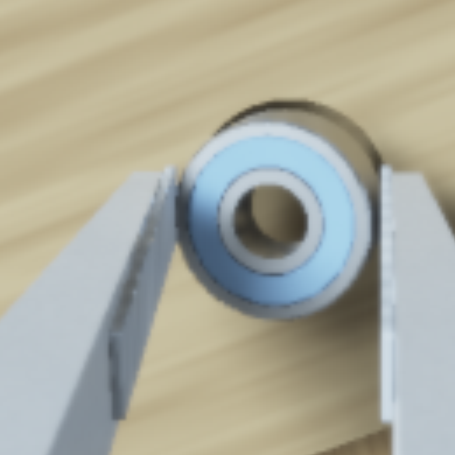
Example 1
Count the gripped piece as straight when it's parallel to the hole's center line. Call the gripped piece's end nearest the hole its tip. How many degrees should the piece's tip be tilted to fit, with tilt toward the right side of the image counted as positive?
-11.7°

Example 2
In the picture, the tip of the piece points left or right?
right
